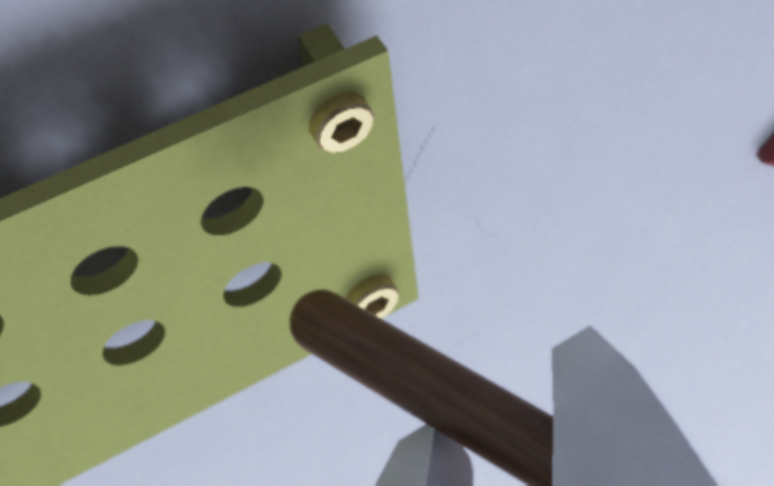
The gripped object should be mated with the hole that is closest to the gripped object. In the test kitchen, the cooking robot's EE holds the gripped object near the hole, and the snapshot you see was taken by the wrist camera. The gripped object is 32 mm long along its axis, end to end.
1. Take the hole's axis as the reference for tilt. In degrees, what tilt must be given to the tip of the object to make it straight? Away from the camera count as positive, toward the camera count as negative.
-7°

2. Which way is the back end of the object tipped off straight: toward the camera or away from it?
The back end is tipped toward the camera.

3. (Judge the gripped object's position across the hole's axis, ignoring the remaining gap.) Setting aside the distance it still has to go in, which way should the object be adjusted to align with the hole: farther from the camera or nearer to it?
Nearer

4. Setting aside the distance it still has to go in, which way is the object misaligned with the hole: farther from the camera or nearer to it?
Farther

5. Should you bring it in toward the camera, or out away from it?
In toward the camera

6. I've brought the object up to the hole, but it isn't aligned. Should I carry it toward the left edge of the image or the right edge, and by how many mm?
The left edge, 1 mm

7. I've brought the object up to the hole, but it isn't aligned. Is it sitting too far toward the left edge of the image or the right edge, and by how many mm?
The right edge, 1 mm

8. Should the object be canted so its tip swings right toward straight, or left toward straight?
Right
